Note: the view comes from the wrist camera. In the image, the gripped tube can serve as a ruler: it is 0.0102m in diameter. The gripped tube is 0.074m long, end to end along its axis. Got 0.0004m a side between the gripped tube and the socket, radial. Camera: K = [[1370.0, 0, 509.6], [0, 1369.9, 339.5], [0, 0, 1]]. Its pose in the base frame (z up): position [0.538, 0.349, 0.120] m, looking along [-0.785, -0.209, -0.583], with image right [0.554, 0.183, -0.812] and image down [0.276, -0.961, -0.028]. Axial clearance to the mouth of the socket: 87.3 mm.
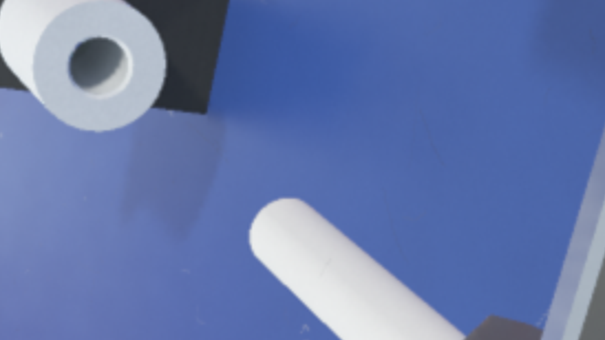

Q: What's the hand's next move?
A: It's lined up and straight, so slide it straight in.

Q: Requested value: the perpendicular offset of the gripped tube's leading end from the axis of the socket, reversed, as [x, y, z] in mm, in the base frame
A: [0.0, -0.2, -0.2]

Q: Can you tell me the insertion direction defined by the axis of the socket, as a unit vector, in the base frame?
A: [-0.99, 0.15, 0.00]

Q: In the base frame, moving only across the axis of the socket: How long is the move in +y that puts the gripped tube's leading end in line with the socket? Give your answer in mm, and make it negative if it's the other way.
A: -0.2

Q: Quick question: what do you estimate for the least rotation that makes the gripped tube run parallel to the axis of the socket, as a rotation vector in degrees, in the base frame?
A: [0, 0, 0]
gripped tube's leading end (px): (284, 232)
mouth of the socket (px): (100, 66)
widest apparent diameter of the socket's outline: 59 px
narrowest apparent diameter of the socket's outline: 57 px
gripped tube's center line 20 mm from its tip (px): (345, 287)
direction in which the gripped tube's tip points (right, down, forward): [-0.52, -0.41, 0.75]
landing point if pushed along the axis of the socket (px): (99, 65)
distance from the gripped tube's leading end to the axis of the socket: 0.3 mm
